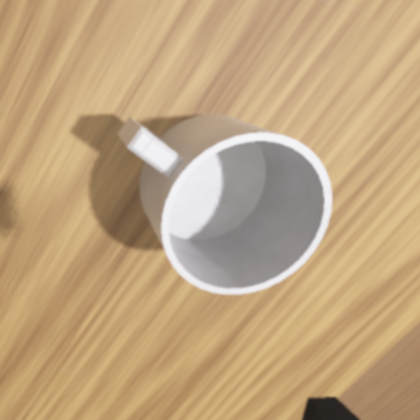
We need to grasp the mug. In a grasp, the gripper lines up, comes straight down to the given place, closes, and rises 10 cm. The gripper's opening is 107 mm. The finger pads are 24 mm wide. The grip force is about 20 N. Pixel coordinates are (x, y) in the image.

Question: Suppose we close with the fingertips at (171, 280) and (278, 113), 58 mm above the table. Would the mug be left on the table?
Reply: No.
